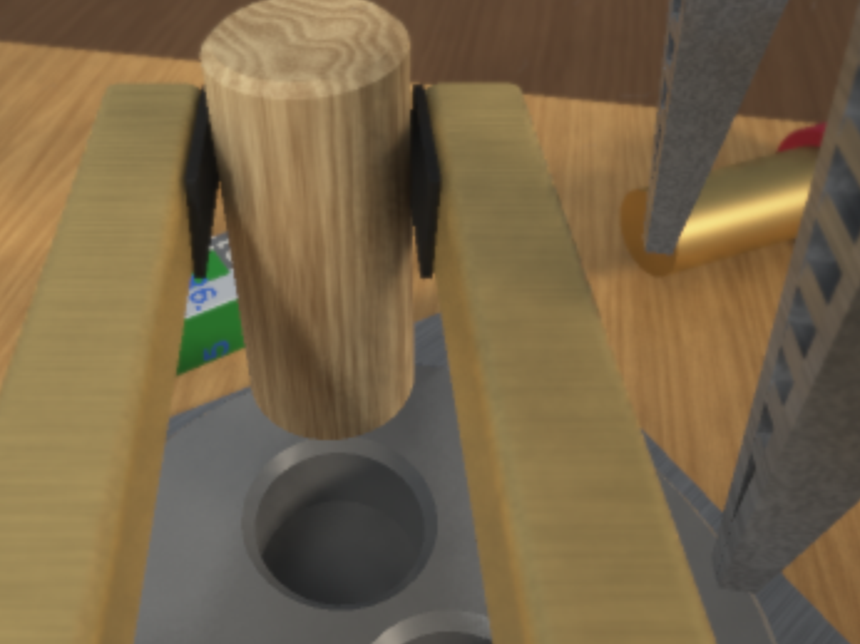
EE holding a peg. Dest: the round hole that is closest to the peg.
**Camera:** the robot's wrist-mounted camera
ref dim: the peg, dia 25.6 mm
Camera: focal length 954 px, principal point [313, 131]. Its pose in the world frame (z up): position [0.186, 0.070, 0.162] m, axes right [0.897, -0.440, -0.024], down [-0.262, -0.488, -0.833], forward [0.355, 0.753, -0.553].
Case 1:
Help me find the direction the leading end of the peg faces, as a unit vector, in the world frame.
[0.04, -0.02, -1.00]
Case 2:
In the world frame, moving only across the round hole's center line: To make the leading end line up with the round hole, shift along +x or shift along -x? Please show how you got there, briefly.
Move right ≈ 0.7 mm, along [0.90, -0.45, 0.00]
Move farther from the camera ≈ -11.2 mm, along [0.45, 0.90, 0.00]
x: 0.7 × 0.9 + -11.2 × 0.45 = -4.4 mm
Answer: -x
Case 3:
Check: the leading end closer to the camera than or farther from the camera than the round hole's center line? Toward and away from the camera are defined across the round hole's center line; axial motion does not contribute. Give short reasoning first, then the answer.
Leading end at [332, 378], round hole at [339, 515]
Gap along the axis ≈ 19.0 mm
Pushed straight in, it lands at [333, 456]
Its miss has a component of 58.9 px farther from the camera
Scale that way ≈ 5.28 px/mm
Offset = 58.9 / 5.28 = 11.2 mm
Answer: farther
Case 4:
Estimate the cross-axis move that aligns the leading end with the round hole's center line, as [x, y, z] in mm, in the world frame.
[-4.3, -10.3, 0.0]
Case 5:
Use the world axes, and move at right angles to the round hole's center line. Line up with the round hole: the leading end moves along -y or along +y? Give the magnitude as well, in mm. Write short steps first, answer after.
Move right ≈ 0.7 mm, along [0.90, -0.45, 0.00]
Move farther from the camera ≈ -11.2 mm, along [0.45, 0.90, 0.00]
y: 0.7 × -0.45 + -11.2 × 0.9 = -10.4 mm
Answer: 10.4 mm -y
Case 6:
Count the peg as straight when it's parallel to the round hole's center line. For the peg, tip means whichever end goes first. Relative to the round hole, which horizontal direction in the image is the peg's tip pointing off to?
Right
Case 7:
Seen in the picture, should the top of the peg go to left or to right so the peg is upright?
right
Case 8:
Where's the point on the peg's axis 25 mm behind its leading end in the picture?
[322, 258]
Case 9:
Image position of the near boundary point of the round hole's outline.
[340, 597]
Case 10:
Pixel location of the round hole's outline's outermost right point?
[424, 514]
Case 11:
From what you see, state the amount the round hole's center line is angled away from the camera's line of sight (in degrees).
34
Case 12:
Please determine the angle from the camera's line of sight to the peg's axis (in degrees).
42
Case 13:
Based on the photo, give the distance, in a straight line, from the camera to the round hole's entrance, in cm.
16.3 cm
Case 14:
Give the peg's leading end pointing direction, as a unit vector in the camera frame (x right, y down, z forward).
[0.07, 0.83, 0.55]
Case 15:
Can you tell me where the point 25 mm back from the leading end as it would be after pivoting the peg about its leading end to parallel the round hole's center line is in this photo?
[330, 258]
